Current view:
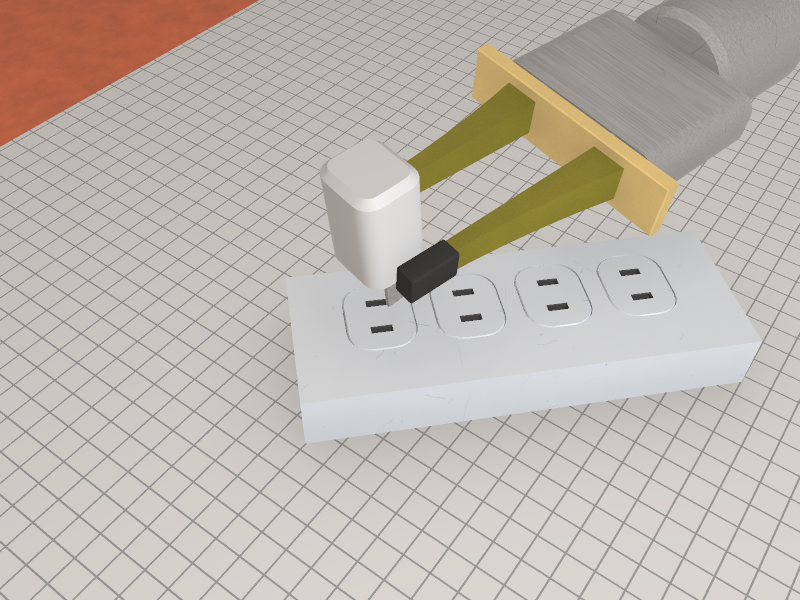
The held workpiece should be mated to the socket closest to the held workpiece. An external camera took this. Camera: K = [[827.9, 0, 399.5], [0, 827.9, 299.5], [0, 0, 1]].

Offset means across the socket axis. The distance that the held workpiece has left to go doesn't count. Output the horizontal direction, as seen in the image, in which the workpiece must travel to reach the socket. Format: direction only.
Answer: left

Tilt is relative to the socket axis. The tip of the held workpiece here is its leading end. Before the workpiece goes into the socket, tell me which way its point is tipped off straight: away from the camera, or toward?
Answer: Away

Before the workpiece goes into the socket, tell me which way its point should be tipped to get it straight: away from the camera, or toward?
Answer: Toward

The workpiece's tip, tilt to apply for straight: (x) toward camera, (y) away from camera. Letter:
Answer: x

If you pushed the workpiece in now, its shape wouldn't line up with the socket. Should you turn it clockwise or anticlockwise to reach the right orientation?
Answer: Turn it clockwise.

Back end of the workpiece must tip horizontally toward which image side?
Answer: Right

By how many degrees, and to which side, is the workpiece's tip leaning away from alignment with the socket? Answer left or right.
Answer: 4 degrees, right

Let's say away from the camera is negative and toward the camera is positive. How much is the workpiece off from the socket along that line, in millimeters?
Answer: -2 mm

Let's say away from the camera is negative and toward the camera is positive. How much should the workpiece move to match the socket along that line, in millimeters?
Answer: +2 mm

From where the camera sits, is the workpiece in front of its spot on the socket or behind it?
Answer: behind
